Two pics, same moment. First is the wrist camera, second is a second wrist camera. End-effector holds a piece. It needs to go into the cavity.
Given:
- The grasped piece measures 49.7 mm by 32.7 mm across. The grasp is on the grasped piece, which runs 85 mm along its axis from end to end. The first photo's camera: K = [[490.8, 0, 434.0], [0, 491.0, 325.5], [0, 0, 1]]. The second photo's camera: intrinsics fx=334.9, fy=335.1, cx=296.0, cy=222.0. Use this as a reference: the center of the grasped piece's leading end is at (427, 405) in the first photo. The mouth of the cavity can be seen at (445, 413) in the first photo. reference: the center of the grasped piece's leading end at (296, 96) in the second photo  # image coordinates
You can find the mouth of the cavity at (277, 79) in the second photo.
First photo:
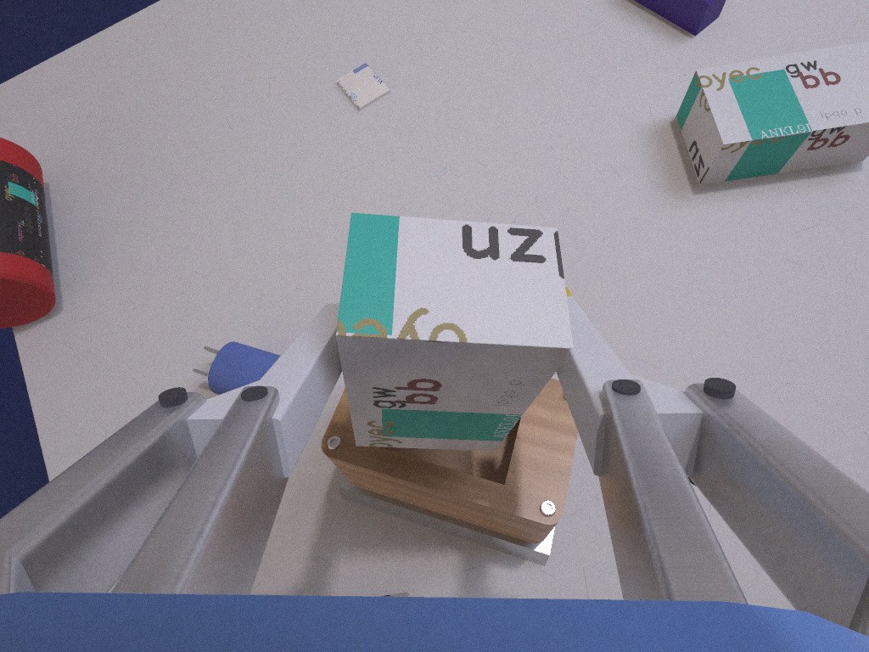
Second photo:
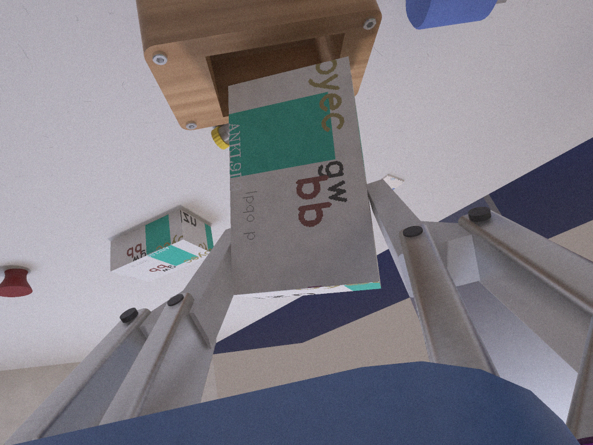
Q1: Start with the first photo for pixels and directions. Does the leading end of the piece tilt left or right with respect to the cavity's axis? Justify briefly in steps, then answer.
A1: Leading end at (427, 405)
50 mm back along its center line: (440, 346)
If it were straight, that would be at (411, 339)
The difference has a component of 27.2 px right
At about 3.49 px/mm, that's 27.2 / 3.49 = 7.8 mm
Its tail end leans asin(7.8 / 50) = 9° that way, so its leading end points left
Answer: left
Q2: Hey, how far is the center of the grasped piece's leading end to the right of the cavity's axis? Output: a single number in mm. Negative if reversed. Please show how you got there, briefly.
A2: Leading end at (427, 405), cavity at (445, 413)
Gap along the axis ≈ 13.2 mm
Pushed straight in, it lands at (429, 417)
Its miss has a component of 16.3 px left
Scale that way ≈ 2.52 px/mm
Offset = 16.3 / 2.52 = 6.5 mm
Answer: -6.5
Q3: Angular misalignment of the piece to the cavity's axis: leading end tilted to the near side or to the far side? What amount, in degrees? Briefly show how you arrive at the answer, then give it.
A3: If it were straight, the piece would be seen about 23° from end-on
It's seen about 20° from end-on
Its tail end leans 23 - 20 = 3° to the near side, so its leading end points to the far side
Answer: far side, 3 deg
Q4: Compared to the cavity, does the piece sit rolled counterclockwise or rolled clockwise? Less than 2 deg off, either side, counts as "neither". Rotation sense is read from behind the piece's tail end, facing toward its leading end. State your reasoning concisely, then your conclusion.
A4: Across its leading end, its midline runs from (360, 402) to (492, 408)
Matched to the cavity, that would run from (364, 384) to (490, 426)
So it's rolled about 17° counterclockwise
Answer: counterclockwise
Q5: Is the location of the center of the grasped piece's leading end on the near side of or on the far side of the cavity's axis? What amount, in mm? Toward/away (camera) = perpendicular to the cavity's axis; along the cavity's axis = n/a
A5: near side, 0.5 mm
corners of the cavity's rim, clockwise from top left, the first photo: (395, 352), (528, 386), (504, 485), (360, 441)
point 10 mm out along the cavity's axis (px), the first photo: (444, 404)
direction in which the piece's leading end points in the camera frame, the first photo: [-0.09, 0.48, 0.87]
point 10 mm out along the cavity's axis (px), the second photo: (282, 97)
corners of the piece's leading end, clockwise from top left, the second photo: (228, 85), (348, 56), (356, 105), (257, 126)
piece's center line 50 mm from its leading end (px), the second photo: (305, 203)
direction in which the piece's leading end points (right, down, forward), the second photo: [-0.07, -0.96, 0.27]
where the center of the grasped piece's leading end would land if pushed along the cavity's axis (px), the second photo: (289, 72)
